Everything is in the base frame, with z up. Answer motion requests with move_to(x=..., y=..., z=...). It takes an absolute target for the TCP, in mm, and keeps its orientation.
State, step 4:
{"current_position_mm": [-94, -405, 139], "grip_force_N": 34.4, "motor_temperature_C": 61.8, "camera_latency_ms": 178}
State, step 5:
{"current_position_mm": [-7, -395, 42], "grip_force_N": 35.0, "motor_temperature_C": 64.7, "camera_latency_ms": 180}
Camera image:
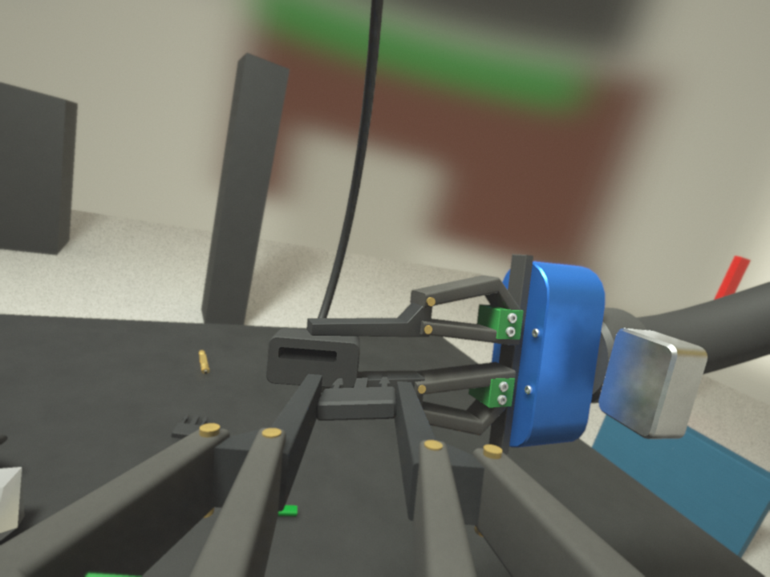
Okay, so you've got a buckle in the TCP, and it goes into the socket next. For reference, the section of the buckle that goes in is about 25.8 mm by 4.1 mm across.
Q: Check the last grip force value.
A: 35.0 N
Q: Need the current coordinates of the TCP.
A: [-7, -395, 42]
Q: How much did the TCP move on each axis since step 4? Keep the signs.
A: [87, 10, -97]
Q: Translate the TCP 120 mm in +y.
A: move_to(x=-7, y=-275, z=42)
